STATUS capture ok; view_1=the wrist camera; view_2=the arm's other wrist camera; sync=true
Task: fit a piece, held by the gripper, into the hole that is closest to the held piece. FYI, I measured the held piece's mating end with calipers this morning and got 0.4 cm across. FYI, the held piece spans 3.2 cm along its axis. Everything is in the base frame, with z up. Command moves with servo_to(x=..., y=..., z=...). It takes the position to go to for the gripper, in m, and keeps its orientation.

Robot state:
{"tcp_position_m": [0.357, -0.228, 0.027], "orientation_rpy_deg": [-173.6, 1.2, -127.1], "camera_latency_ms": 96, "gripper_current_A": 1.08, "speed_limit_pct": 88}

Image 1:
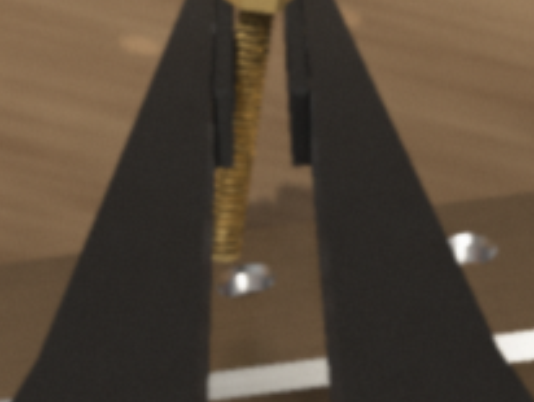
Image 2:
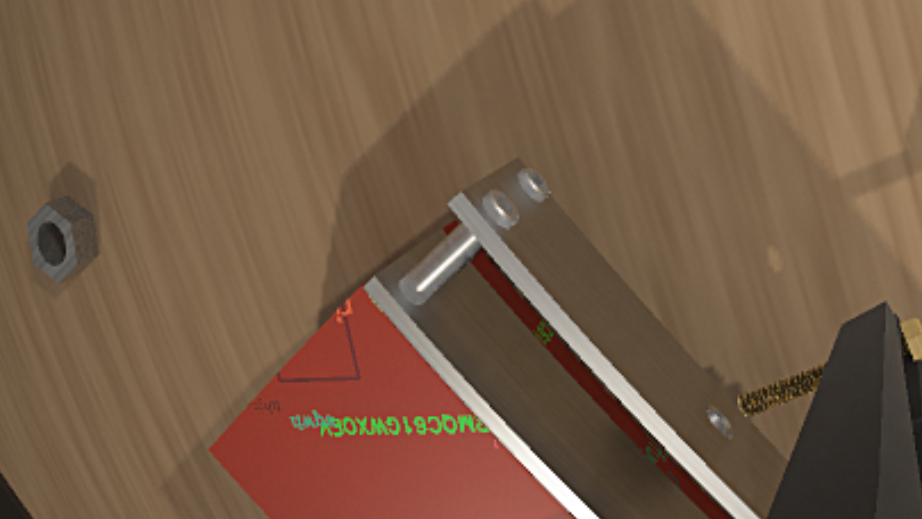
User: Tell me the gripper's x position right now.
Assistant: 0.357 m
